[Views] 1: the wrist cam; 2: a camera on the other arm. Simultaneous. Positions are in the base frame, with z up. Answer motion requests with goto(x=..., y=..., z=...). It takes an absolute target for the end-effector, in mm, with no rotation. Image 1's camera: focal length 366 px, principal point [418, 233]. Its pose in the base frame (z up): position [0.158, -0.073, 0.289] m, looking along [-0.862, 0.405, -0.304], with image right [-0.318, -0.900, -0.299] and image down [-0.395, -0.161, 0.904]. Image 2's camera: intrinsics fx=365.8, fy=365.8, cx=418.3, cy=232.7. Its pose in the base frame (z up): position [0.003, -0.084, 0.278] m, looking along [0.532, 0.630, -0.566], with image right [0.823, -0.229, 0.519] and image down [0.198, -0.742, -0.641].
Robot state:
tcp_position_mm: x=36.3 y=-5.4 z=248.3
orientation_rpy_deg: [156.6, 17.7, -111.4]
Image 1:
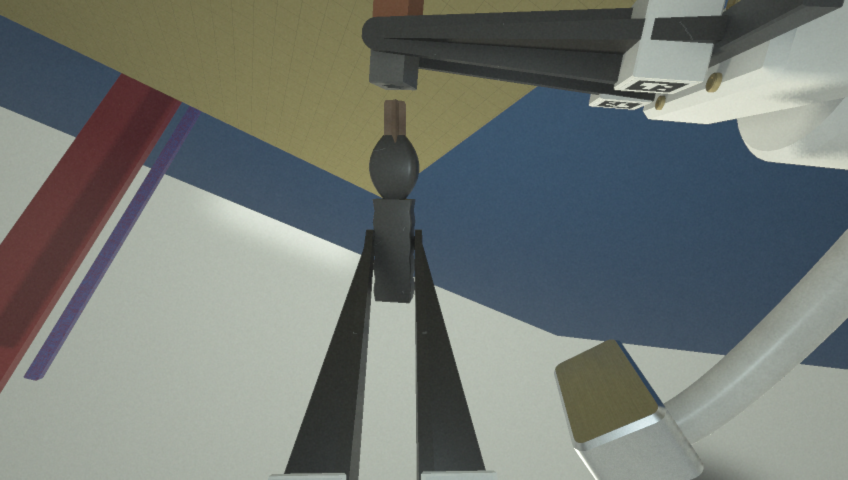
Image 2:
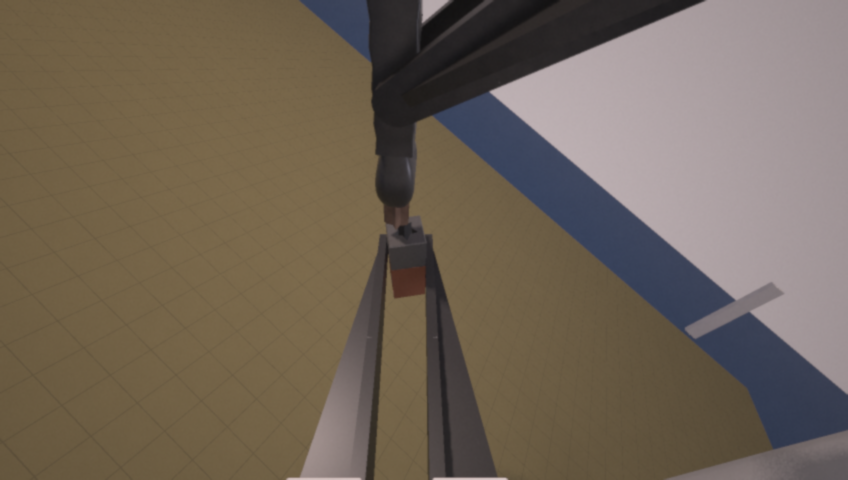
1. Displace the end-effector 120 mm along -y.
goto(x=36.3, y=-125.4, z=248.3)
